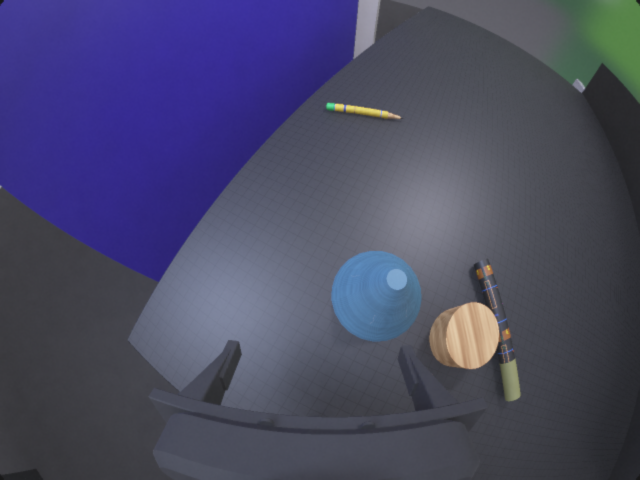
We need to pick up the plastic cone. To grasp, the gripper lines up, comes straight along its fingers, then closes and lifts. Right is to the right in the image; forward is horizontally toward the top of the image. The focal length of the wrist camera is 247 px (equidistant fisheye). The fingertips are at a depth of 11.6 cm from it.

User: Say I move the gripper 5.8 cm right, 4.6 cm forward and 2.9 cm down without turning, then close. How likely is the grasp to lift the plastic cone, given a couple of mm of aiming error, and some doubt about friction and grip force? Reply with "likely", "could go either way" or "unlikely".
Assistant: could go either way

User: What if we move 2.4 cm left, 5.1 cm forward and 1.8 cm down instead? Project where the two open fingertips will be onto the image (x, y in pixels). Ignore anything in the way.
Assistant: (219, 265) and (347, 271)

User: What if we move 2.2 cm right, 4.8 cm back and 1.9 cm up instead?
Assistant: (276, 450) and (451, 438)

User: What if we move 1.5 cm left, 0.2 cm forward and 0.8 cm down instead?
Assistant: (221, 341) and (368, 350)

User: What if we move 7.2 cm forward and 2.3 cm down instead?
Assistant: (259, 240) and (380, 243)

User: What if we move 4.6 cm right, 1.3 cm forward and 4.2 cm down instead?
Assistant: (326, 329) and (438, 325)

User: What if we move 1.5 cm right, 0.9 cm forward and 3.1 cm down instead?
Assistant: (278, 334) and (405, 335)

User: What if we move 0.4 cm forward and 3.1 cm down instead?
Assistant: (255, 340) and (384, 344)

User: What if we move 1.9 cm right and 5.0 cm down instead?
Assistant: (288, 347) and (402, 347)
